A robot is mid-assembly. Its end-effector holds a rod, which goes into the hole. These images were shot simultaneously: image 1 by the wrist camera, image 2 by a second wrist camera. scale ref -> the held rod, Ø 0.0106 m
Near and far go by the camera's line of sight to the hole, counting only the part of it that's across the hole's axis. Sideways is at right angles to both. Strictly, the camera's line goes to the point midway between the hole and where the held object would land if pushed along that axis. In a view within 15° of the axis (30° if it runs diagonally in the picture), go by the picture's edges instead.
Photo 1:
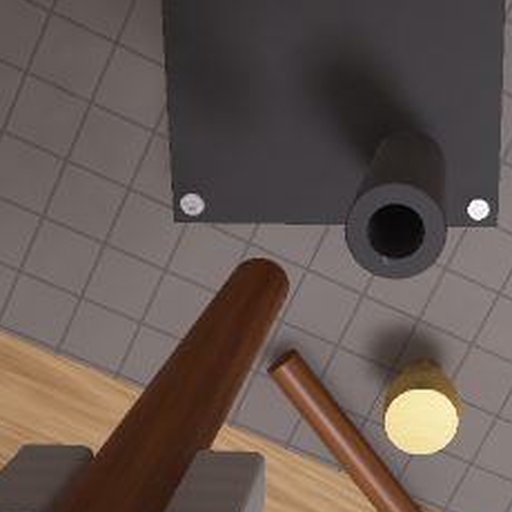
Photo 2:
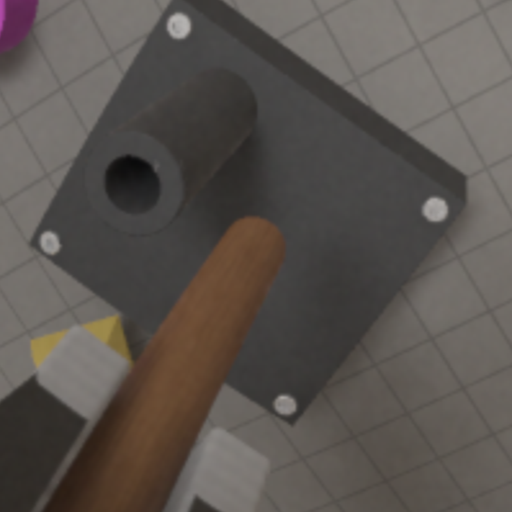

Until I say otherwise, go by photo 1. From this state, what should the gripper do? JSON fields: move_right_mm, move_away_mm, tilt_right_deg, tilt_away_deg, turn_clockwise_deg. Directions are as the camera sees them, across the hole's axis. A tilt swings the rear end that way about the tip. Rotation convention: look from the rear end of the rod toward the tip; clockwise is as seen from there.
{"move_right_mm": 18.8, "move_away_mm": -16.9, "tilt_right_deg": -1, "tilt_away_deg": 0, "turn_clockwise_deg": 0}
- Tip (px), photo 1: [259, 285]
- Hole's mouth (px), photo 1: [395, 231]
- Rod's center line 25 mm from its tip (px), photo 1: [223, 344]
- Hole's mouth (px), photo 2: [132, 185]
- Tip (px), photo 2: [255, 246]
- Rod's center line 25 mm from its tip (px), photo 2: [217, 310]
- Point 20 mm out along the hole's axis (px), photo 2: [90, 223]
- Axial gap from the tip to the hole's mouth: 8 mm
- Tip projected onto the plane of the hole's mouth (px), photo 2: [264, 229]
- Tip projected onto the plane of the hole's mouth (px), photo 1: [269, 270]
